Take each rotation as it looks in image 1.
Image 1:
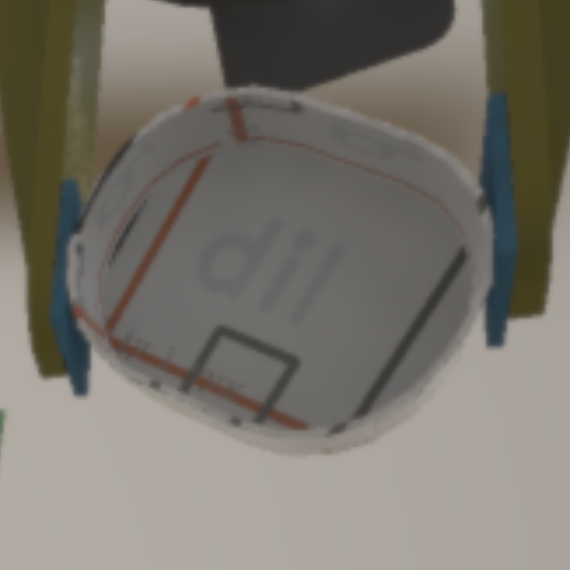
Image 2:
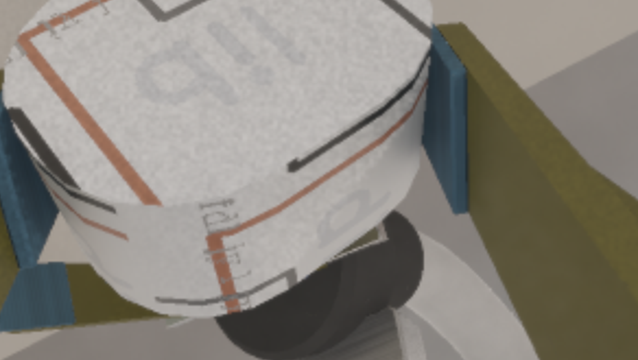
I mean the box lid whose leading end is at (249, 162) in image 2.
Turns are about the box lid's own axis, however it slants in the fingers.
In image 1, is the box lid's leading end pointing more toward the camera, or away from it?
Toward
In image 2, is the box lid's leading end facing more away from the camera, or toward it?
Away
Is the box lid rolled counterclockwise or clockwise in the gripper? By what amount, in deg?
32° clockwise
